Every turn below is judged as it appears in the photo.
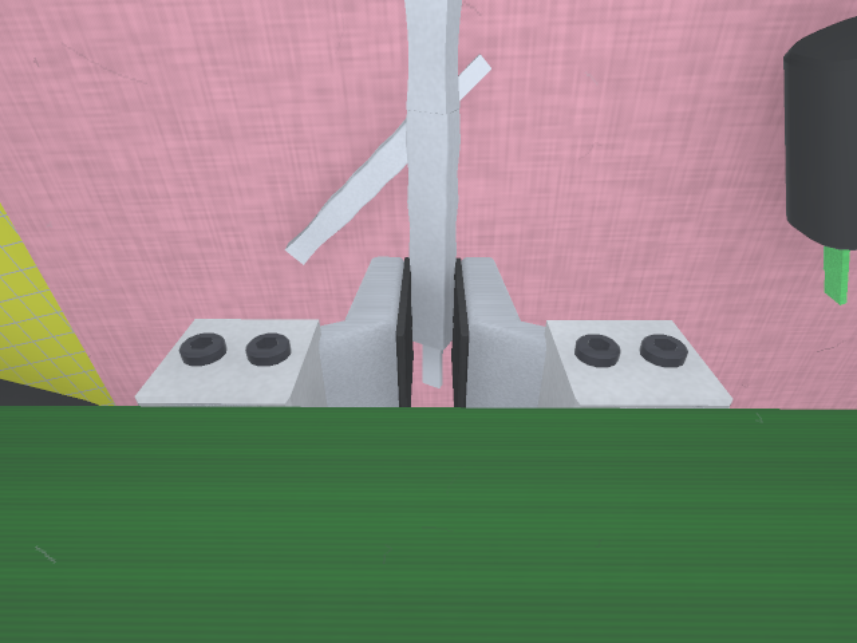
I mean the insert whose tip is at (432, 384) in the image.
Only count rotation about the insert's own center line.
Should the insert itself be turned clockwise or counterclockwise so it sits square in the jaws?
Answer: counterclockwise
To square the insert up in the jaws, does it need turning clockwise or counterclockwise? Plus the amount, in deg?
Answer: 27° counterclockwise
